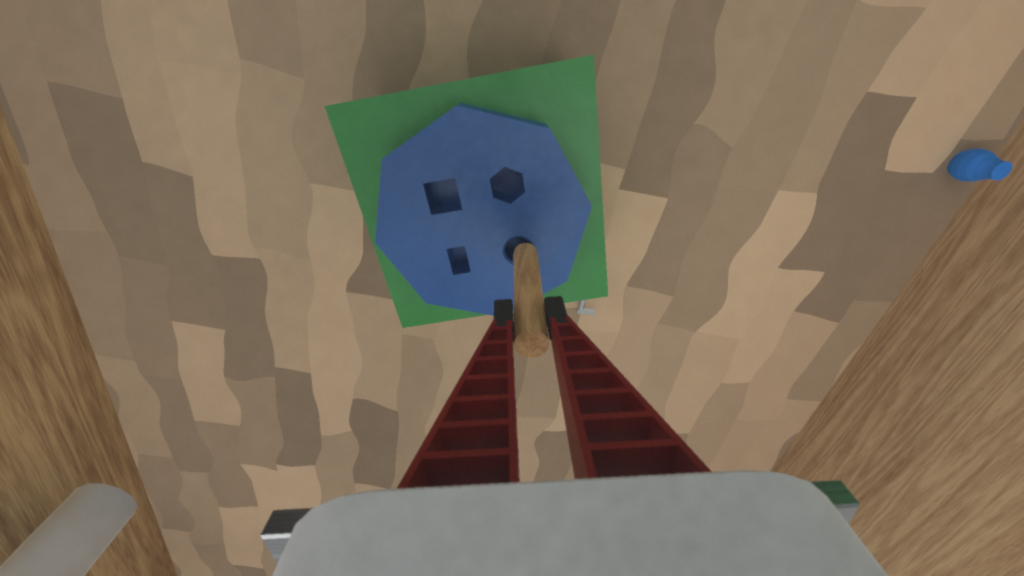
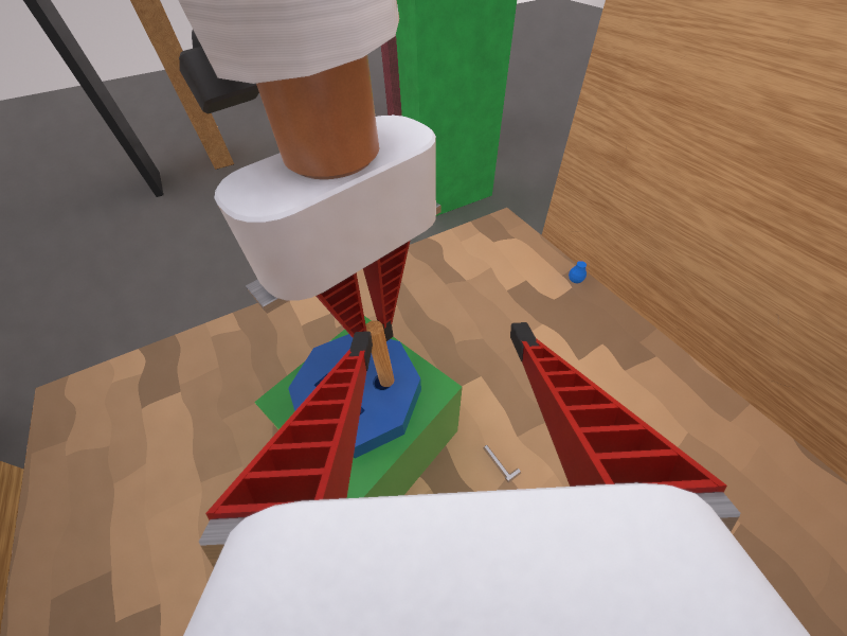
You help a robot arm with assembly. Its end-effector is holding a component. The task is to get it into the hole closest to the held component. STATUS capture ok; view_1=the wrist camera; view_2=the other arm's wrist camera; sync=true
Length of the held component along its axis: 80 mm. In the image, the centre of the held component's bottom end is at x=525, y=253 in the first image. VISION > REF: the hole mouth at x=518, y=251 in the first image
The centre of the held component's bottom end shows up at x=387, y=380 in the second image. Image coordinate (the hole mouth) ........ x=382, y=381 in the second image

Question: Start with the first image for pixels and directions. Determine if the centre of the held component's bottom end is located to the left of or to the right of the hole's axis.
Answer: right
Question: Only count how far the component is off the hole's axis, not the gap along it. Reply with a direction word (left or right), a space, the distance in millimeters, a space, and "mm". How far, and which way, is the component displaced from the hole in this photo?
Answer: right 4 mm
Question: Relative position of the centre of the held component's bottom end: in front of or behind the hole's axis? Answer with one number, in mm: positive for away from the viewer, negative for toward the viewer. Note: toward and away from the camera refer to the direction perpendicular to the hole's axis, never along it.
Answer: 2
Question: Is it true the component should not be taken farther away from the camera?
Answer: Yes
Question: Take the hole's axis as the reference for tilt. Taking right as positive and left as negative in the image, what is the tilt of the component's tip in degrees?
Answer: 1.8°
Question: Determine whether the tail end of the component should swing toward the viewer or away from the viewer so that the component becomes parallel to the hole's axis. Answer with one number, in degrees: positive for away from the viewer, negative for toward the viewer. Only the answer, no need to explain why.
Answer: -1.4
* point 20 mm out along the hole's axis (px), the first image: x=520, y=266
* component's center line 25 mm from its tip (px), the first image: x=526, y=275
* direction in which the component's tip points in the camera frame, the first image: [0.01, -0.50, 0.87]
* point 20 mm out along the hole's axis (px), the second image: x=379, y=370
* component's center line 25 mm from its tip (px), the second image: x=383, y=366
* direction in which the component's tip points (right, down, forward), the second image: [0.04, 0.60, 0.80]
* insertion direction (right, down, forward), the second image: [0.03, 0.63, 0.78]
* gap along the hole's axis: 0 mm
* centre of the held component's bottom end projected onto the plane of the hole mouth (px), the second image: x=387, y=380
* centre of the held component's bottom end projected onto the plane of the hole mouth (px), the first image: x=525, y=253
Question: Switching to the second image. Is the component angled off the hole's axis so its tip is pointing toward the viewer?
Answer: no
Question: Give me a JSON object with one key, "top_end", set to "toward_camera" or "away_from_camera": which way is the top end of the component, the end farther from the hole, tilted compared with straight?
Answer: {"top_end": "toward_camera"}
